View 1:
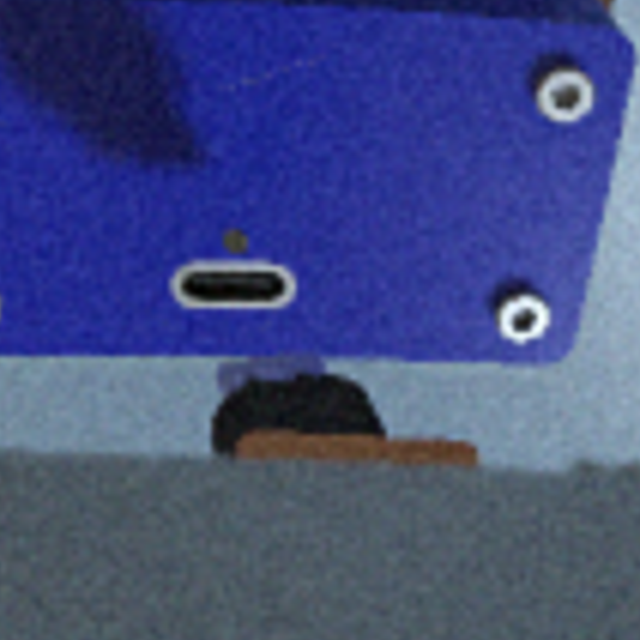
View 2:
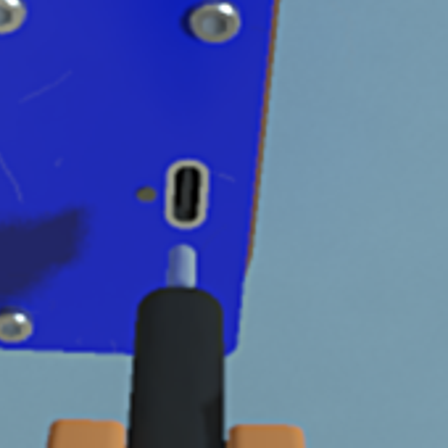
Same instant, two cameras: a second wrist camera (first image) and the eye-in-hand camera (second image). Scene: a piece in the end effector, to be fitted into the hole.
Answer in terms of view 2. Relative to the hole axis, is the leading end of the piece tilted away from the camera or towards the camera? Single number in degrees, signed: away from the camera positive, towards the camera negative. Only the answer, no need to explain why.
9
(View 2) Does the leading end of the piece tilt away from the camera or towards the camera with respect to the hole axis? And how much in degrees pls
9 degrees away
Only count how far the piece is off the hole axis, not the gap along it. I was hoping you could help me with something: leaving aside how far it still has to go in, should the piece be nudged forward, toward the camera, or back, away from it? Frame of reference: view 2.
back
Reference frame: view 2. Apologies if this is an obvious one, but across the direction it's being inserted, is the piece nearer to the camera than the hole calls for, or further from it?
nearer
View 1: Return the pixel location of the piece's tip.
(269, 367)
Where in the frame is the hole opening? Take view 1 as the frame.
(233, 286)
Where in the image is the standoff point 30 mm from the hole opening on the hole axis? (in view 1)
(247, 524)
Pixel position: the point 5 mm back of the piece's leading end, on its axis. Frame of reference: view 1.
(283, 405)
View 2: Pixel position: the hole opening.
(186, 194)
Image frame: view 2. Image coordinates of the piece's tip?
(181, 277)
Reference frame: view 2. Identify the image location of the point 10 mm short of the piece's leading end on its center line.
(178, 357)
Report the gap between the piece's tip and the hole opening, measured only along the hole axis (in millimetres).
13
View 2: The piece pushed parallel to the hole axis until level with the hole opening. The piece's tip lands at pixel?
(183, 178)
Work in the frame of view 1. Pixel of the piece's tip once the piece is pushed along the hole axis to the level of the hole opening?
(261, 281)
